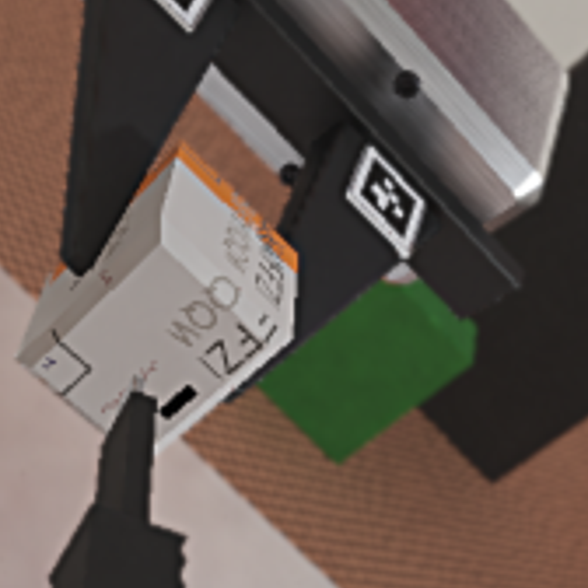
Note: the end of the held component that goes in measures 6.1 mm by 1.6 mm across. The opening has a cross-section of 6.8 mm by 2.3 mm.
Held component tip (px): (130, 392)
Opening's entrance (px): (177, 402)
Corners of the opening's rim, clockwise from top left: (156, 411), (187, 383), (199, 393), (167, 421)
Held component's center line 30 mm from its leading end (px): (116, 561)
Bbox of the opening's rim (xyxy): [156, 383, 199, 421]
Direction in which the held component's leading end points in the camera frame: [0.01, -0.75, 0.67]
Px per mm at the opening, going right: 6.8
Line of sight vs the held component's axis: 40 degrees
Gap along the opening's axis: 20.1 mm
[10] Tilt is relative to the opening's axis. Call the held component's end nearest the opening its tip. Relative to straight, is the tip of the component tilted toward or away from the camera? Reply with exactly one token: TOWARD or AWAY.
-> TOWARD
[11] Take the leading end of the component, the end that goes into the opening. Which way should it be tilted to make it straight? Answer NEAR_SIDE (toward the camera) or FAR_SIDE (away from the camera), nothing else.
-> FAR_SIDE
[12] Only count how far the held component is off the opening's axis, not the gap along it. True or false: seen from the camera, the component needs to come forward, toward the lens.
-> False
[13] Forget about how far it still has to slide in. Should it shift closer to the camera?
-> No
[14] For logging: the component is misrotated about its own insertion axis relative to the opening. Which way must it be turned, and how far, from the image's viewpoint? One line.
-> clockwise 18 degrees
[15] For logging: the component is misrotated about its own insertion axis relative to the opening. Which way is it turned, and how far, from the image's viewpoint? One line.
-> counterclockwise 18 degrees
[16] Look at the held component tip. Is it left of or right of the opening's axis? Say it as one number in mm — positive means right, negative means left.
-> -6.6
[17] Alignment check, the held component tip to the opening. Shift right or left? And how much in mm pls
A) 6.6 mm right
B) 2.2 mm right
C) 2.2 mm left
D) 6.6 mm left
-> A
